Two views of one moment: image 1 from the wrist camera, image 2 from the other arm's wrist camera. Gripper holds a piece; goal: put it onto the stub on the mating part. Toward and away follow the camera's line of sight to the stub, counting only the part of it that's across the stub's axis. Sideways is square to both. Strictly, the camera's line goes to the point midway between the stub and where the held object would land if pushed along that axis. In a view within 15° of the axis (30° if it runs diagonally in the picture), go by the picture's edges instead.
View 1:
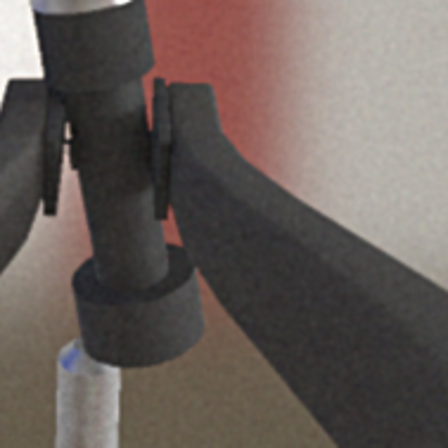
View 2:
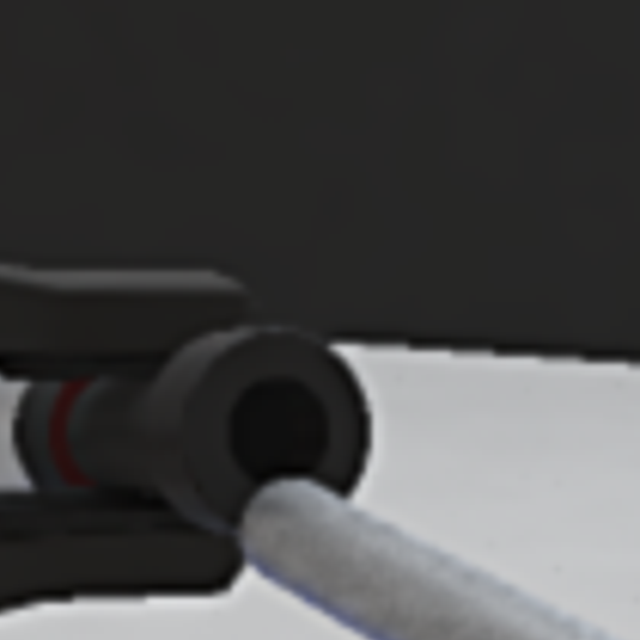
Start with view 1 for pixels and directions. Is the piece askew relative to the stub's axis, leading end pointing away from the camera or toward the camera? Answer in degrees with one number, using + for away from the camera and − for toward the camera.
-1
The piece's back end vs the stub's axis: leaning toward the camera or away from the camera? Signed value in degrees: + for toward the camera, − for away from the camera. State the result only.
-1
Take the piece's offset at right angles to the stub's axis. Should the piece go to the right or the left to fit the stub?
It should go to the left.
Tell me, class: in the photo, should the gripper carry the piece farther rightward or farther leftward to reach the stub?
It should carry it farther leftward.
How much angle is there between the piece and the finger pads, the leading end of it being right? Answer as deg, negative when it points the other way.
11
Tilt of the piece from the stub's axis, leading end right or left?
Right
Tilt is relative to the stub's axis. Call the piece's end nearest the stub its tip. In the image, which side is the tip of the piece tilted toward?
Right
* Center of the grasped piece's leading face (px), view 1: (143, 333)
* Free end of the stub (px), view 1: (89, 344)
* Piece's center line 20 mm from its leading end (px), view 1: (119, 191)
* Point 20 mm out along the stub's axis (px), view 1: (94, 201)
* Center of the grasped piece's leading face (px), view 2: (279, 432)
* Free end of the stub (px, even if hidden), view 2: (279, 525)
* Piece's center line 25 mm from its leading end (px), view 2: (166, 431)
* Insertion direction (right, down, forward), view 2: [0.40, 0.13, -0.91]
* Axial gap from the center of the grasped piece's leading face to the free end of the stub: 1.6 mm
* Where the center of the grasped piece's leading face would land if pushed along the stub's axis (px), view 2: (287, 436)
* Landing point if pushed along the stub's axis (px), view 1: (143, 344)
